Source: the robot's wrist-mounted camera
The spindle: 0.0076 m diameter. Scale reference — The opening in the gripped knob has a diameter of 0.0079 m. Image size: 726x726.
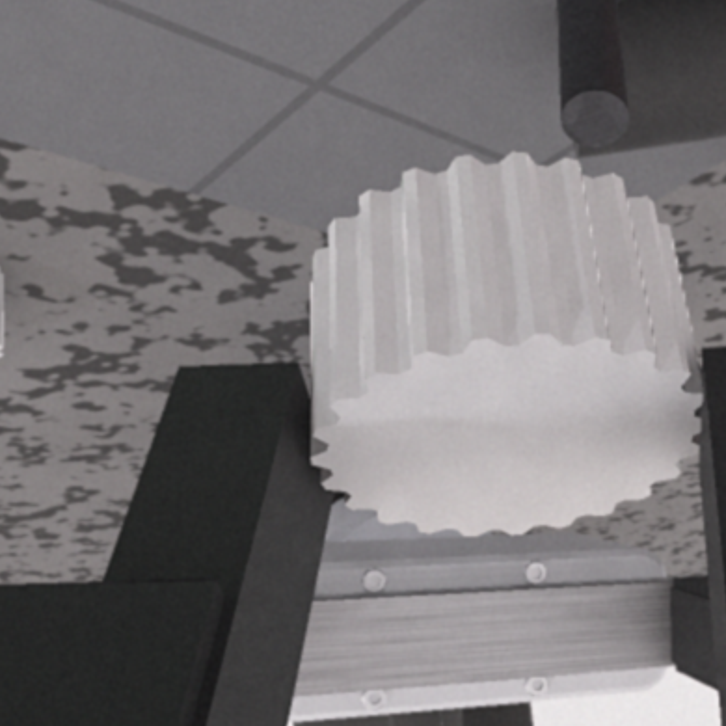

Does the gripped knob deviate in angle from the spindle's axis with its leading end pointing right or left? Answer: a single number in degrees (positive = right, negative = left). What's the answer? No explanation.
-5

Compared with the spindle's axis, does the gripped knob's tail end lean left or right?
right

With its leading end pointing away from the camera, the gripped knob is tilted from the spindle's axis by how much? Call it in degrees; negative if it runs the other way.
-8
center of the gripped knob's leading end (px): (496, 279)
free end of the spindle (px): (595, 126)
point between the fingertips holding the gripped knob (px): (509, 402)
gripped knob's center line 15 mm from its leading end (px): (510, 412)
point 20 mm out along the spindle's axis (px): (603, 250)
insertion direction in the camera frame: [-0.04, -0.75, 0.66]
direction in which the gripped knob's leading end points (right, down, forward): [-0.13, -0.83, 0.54]
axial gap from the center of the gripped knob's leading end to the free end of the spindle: 23.9 mm
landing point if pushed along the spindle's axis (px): (500, 128)
